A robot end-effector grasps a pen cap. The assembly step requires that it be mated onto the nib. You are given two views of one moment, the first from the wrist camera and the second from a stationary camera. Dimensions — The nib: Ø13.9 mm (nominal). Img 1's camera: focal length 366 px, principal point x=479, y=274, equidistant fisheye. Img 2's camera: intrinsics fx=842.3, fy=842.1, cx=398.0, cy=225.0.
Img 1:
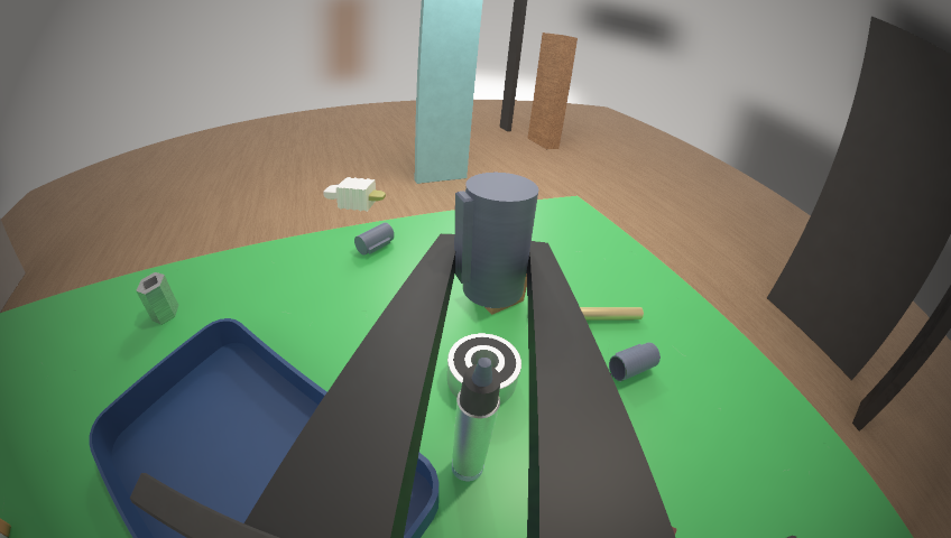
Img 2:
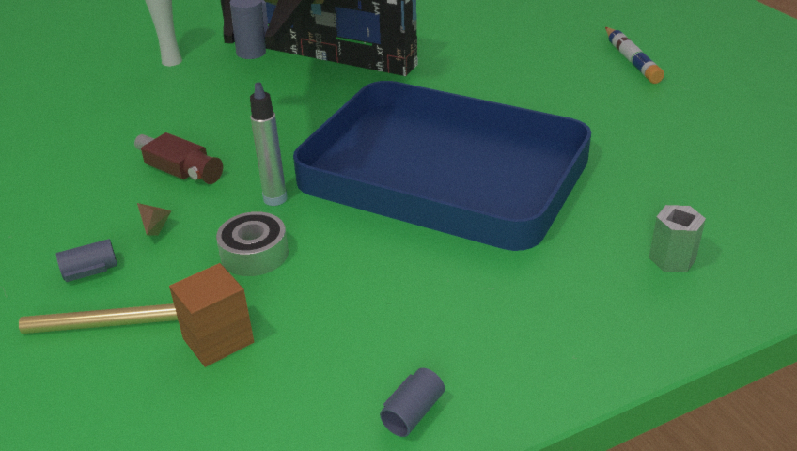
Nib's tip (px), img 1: x=484, y=362
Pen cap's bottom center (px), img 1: x=492, y=288
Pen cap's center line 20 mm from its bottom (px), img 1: x=498, y=227
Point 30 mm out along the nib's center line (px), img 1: x=496, y=289
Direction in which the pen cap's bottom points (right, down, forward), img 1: [-0.05, 0.79, 0.61]
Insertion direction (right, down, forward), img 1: [-0.09, 0.79, 0.61]
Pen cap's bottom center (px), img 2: x=251, y=52
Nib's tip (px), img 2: x=258, y=83
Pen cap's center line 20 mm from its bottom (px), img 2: x=247, y=20
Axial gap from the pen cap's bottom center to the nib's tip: 24.2 mm
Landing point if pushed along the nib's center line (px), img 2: x=256, y=89
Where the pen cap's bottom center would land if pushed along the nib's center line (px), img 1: x=484, y=344
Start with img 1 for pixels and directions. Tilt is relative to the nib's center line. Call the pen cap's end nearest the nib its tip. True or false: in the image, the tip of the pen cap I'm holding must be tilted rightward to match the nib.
False
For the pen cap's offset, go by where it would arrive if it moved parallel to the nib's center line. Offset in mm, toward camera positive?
-7.4 mm
